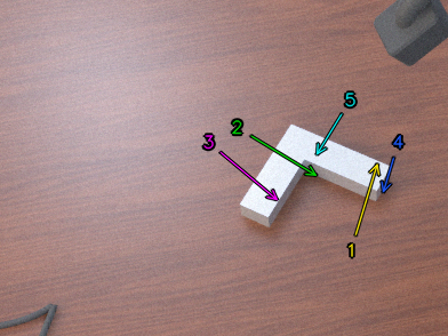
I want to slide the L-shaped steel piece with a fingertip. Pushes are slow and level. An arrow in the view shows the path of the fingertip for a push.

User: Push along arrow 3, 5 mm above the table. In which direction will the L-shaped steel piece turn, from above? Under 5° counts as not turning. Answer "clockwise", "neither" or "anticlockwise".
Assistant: anticlockwise
